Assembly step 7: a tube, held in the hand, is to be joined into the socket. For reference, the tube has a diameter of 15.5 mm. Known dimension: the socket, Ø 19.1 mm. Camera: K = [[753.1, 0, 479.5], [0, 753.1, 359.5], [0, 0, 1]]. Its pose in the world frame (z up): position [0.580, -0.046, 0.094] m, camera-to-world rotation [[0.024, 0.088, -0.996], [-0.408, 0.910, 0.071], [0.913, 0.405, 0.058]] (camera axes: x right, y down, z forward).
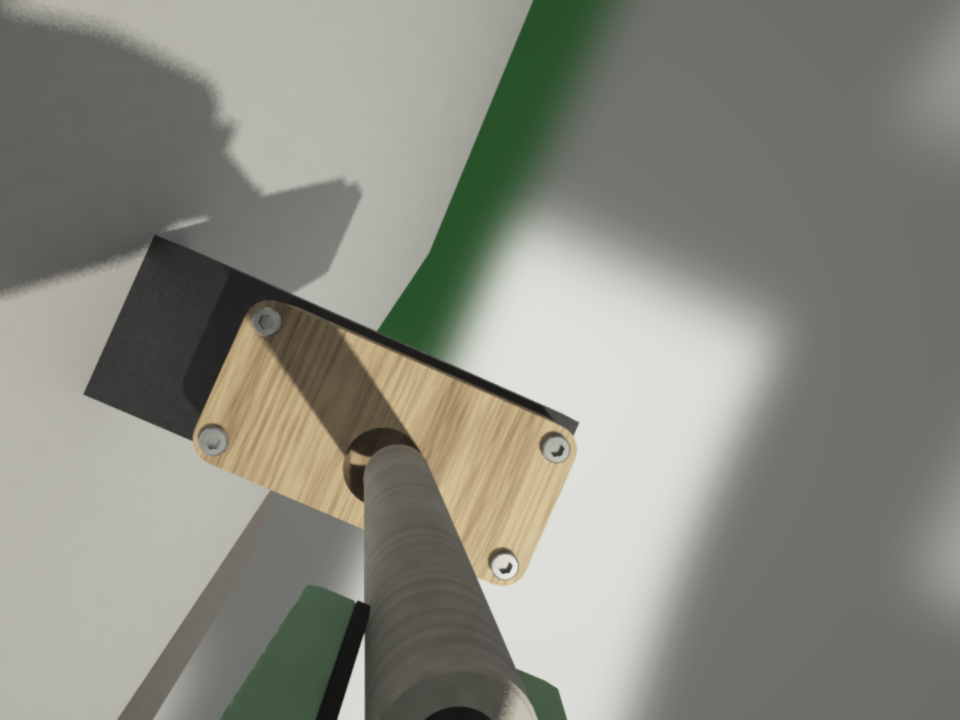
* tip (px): [397, 477]
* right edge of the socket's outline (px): [422, 467]
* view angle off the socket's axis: 10 degrees
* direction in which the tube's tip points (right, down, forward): [-0.15, -0.06, 0.99]

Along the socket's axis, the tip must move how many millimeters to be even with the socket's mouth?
Can't tell exactly when looking along the axis: roughly 0 to 16 mm. A look from the side would settle it.
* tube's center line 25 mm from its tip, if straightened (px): [390, 498]
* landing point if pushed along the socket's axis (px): [398, 474]

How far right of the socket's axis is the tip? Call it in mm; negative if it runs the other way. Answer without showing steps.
3.7

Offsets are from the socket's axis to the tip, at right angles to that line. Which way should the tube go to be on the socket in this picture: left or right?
left

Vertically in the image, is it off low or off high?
Low

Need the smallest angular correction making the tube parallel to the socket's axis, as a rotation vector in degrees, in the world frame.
[0, 6, 0]

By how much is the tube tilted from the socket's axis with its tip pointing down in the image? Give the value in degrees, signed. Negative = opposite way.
-3

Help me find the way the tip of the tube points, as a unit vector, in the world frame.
[-0.99, 0.08, -0.11]

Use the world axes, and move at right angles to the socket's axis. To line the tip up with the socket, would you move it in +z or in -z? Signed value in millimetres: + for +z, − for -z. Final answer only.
-4.0
